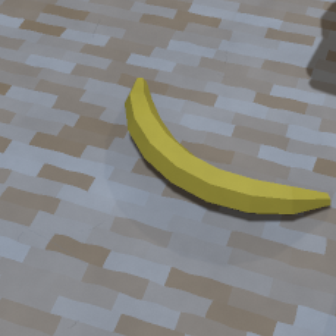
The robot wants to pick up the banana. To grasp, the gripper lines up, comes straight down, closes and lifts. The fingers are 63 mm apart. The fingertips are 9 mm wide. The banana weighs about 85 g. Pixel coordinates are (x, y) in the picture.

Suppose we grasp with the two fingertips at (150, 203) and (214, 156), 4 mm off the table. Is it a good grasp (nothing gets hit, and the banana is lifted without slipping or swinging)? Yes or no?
Yes
